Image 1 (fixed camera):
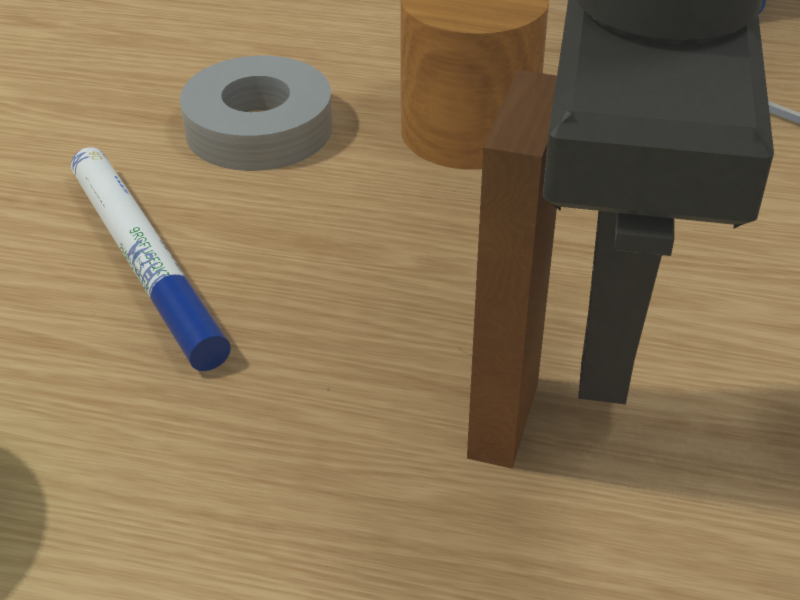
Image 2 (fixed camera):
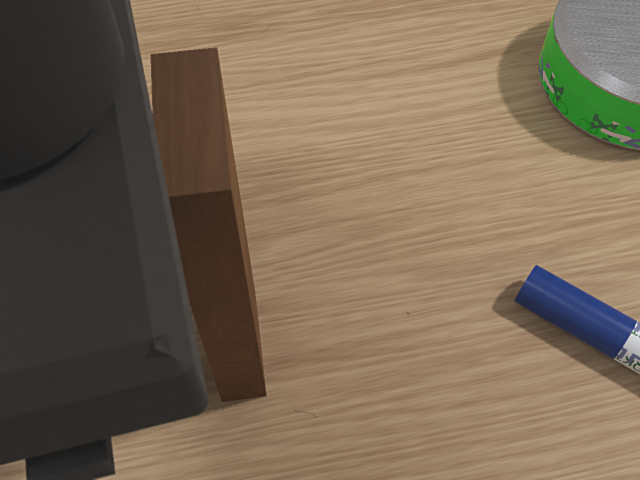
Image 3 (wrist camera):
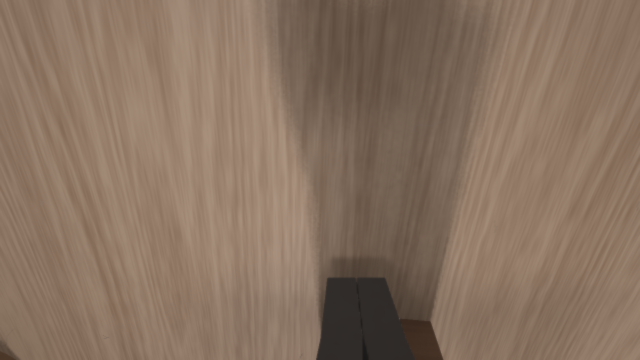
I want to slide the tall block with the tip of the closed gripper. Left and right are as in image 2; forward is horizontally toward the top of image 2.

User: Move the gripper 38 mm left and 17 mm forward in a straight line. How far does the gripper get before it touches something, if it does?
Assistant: All the way
